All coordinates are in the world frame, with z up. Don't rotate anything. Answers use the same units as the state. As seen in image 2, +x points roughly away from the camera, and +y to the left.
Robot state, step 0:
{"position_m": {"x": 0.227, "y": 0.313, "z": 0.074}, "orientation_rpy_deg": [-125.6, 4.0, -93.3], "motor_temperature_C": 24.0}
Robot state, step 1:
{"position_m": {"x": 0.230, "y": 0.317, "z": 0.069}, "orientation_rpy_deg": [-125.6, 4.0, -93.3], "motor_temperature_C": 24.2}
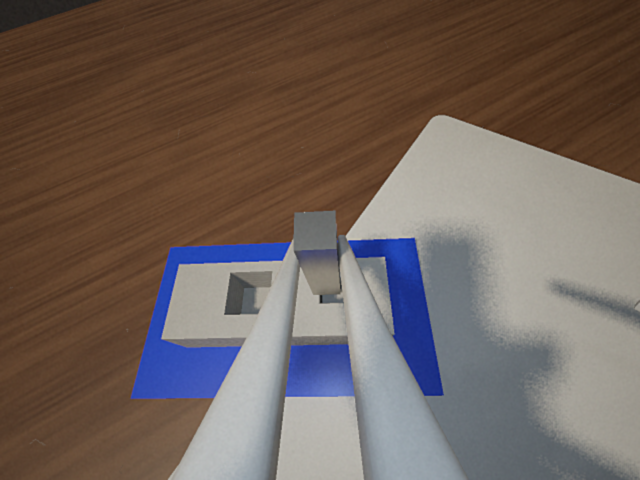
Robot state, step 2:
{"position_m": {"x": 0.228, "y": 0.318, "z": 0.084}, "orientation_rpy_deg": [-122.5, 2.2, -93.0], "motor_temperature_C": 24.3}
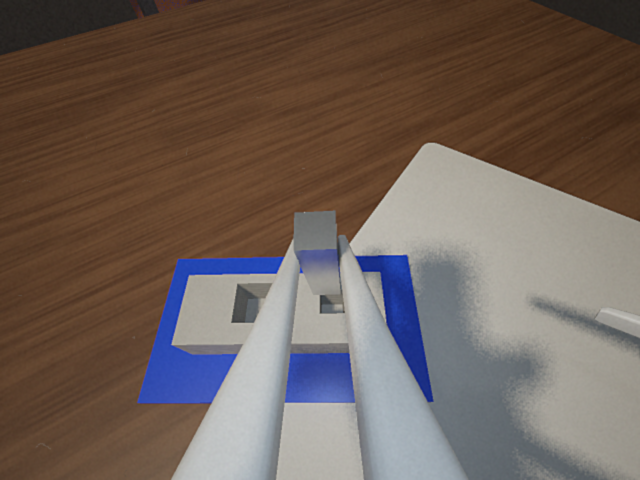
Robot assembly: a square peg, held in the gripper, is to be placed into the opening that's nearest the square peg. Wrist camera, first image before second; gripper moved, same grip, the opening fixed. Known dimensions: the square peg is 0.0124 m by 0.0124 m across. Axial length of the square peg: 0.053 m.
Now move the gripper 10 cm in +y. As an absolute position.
{"x": 0.228, "y": 0.418, "z": 0.084}
